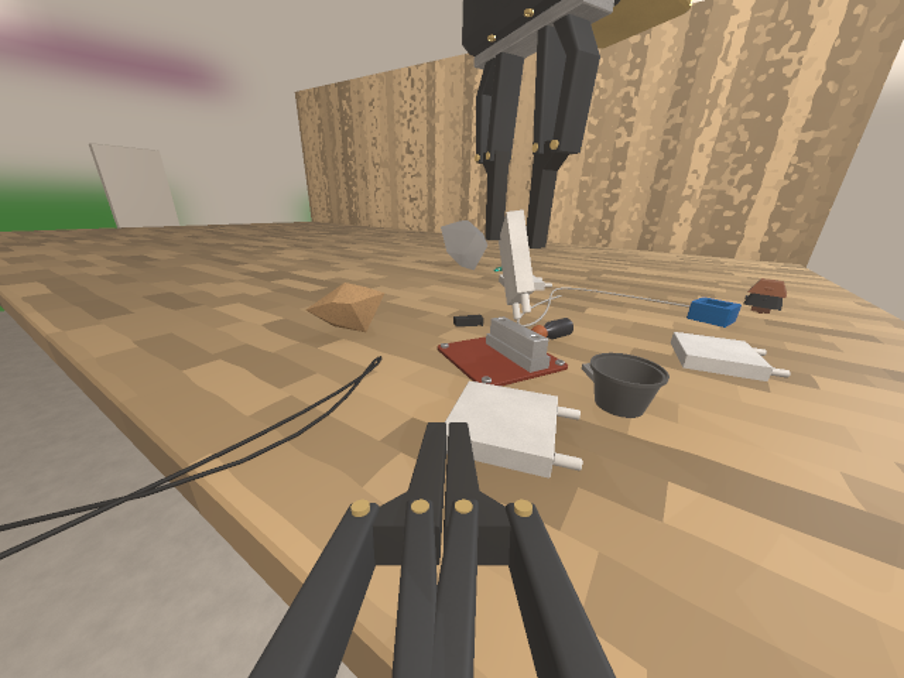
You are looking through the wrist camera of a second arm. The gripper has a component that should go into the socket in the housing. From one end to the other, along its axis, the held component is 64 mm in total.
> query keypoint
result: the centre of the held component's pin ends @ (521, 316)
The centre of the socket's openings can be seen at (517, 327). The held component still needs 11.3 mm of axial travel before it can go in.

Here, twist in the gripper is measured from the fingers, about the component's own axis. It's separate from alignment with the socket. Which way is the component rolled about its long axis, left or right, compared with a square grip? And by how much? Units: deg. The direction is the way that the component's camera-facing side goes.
left, 29°

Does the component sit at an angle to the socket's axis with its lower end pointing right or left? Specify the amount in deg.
right, 14°

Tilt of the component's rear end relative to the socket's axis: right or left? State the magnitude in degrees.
left, 14°

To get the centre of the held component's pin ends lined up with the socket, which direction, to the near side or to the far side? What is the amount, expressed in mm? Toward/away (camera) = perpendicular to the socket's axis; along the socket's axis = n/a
Hard to tell from this view: probably between 3.0 mm to the far side and 17.0 mm to the far side. A closer look or another angle would help.

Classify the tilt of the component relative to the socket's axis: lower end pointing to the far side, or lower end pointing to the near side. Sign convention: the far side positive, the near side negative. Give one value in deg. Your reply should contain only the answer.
-23

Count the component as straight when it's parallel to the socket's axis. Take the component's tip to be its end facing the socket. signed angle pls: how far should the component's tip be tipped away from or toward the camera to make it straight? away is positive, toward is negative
+23°

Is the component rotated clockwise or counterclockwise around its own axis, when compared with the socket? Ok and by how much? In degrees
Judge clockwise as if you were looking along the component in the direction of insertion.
clockwise, 28°

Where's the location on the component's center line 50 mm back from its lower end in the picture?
(512, 245)

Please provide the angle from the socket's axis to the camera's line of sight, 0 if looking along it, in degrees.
71°

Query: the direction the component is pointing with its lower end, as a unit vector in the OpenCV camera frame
[0.13, 0.99, -0.03]

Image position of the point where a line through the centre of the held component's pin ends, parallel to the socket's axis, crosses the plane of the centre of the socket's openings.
(520, 331)

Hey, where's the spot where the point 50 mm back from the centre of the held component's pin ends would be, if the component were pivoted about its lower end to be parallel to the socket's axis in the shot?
(529, 241)

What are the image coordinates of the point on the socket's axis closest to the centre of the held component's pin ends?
(519, 312)
